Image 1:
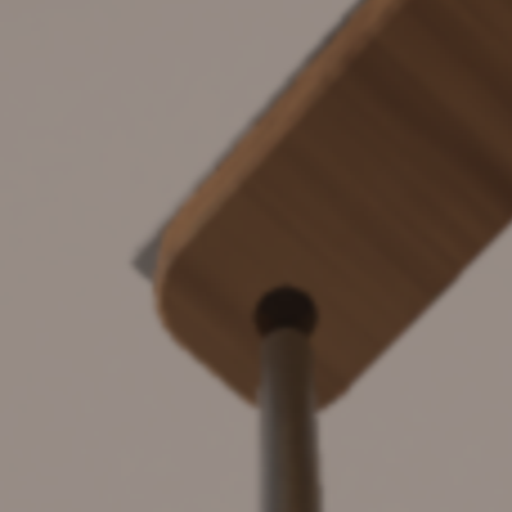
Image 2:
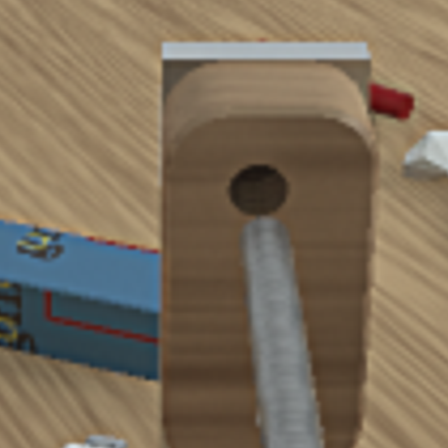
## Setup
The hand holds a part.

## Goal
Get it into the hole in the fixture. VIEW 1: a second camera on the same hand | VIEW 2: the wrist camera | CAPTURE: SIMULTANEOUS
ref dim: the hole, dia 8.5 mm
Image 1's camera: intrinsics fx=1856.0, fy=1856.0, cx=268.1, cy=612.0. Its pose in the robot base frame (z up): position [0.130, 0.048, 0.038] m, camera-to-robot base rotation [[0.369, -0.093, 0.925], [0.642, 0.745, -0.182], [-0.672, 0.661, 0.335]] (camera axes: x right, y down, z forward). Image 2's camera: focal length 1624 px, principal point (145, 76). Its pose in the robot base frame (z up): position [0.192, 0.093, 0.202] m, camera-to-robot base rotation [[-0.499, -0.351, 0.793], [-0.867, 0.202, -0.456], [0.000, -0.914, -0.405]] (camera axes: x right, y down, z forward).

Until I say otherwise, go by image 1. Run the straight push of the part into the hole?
Yes. It's lined up and straight, so push it straight in.
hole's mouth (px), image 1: (286, 316)
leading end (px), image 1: (286, 353)
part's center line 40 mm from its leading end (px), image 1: (289, 476)
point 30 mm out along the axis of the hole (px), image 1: (288, 395)
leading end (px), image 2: (264, 238)
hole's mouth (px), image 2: (258, 190)
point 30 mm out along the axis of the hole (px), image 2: (273, 301)
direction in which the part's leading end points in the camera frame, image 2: [0.00, -0.40, 0.91]
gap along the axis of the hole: 14.3 mm
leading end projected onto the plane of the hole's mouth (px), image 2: (257, 189)
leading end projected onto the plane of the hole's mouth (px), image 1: (285, 318)
